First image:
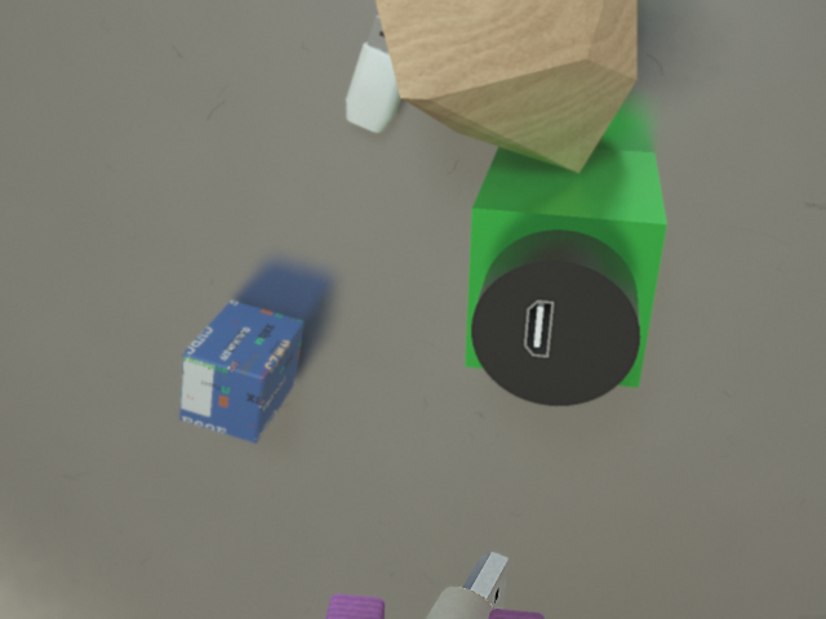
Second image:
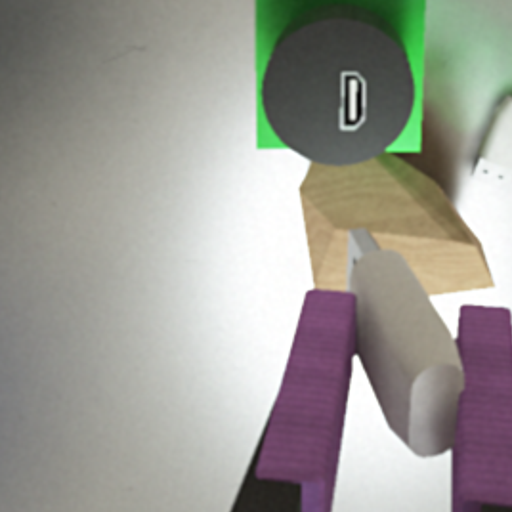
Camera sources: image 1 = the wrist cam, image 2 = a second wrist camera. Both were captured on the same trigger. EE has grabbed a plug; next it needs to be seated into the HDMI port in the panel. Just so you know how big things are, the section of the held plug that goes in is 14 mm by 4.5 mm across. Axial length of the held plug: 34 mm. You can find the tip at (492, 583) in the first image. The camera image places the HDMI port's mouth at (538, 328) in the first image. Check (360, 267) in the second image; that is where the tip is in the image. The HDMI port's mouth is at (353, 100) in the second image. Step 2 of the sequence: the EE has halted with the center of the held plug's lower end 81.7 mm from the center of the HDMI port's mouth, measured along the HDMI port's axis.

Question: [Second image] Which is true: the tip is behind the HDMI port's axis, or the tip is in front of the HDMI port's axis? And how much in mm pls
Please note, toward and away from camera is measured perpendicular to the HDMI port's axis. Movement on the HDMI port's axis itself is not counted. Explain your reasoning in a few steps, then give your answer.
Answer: The second image: tip at (360, 267), HDMI port at (353, 100)
The first image: tip at (492, 583), HDMI port at (538, 328)
Let g be the gap along the axis, d the offset away from the second image's camera, and s the offset to the right in the second image
s ≈ 0.8 mm
In the second image it looks 26.7 mm out along the axis: 0.33 g + 0.94 d - 0.01 s = 26.7
In the first image it looks 40.3 mm out along the axis: 0.49 g - 0.87 d + 0.08 s = 40.3
Solving: g = 81.7 mm, d = -0.3 mm
Answer: in front, 0.3 mm

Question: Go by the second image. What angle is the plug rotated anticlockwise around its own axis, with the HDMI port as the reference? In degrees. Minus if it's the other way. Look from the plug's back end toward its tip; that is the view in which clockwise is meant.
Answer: -1
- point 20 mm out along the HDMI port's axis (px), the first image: (531, 372)
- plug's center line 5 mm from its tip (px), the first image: (479, 606)
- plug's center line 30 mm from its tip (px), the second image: (425, 391)
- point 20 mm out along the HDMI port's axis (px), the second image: (353, 128)
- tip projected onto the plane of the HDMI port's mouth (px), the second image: (355, 99)
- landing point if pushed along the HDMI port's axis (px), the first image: (535, 329)
